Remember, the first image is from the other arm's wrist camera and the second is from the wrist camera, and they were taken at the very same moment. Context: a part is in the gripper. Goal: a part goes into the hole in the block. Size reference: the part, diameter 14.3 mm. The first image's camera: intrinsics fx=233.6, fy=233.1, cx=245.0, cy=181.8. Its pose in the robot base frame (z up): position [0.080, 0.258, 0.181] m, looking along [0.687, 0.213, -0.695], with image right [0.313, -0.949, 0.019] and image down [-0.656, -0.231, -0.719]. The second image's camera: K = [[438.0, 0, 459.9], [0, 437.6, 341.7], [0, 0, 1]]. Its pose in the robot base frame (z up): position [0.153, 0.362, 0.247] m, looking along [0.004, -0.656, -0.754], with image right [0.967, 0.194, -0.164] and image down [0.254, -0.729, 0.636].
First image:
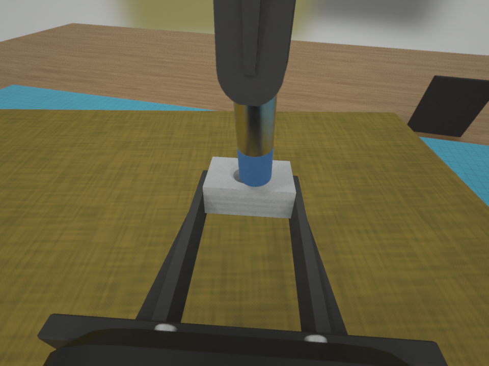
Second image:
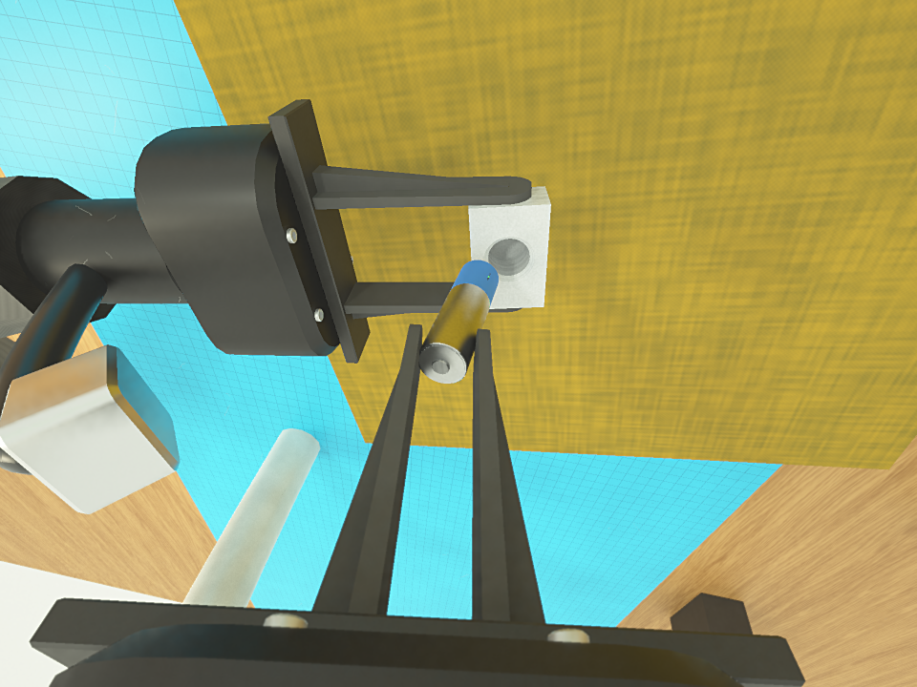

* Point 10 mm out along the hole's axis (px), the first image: (249, 155)
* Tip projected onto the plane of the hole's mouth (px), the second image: (479, 268)
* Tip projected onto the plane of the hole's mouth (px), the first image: (254, 186)
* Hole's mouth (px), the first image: (248, 172)
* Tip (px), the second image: (479, 277)
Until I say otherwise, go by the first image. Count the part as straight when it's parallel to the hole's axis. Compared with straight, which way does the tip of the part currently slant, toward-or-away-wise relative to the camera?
Away from the camera
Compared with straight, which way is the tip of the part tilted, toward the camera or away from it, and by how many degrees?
Away from the camera, 12°
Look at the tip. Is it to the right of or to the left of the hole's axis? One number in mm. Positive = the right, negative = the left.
3.1
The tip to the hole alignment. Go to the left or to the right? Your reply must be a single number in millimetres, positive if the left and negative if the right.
3.1
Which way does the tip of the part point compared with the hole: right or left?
Right
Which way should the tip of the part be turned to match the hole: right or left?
Left
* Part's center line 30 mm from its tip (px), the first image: (255, 115)
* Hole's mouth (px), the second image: (509, 260)
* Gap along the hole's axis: 6.3 mm
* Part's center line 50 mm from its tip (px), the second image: (441, 364)
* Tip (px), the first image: (255, 175)
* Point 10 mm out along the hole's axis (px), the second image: (510, 274)
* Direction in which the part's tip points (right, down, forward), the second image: [0.24, -0.59, 0.77]
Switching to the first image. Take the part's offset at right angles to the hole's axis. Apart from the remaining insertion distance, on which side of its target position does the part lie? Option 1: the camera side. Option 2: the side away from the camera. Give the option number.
1
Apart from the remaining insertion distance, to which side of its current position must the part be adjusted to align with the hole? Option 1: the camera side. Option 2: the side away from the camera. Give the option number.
2
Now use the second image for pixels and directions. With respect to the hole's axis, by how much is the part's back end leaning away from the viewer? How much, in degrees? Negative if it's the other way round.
-4
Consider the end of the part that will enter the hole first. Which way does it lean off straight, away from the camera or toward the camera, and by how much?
Away from the camera, 4°
